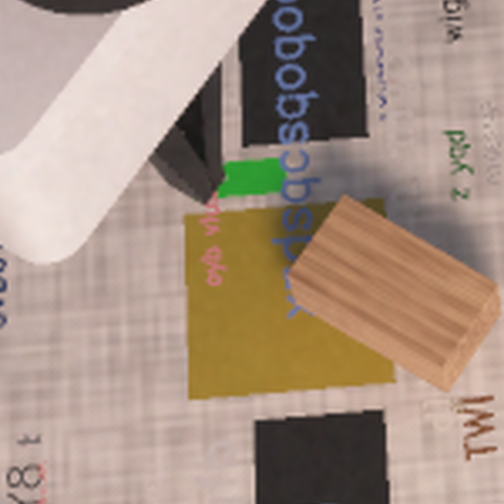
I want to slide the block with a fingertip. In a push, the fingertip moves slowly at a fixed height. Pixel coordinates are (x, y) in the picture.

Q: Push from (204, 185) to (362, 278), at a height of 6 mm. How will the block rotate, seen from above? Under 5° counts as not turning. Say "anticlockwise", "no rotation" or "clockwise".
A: no rotation
